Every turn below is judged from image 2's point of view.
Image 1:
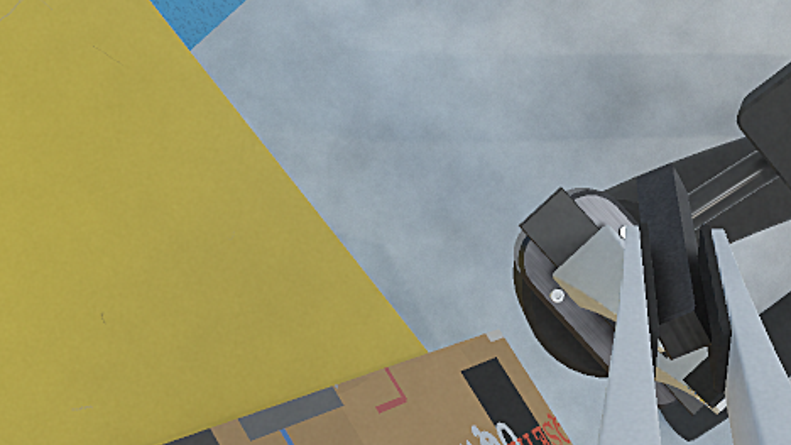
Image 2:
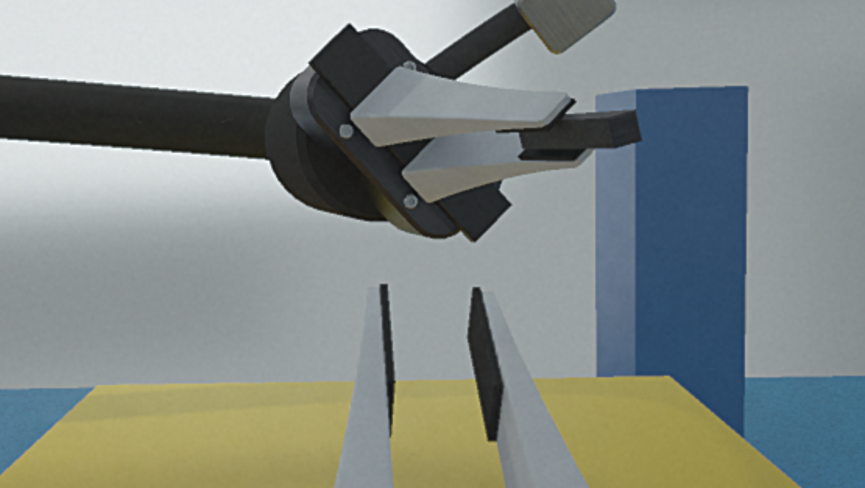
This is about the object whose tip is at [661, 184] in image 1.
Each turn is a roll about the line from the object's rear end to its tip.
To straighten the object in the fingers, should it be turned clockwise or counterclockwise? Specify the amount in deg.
28.8° counterclockwise
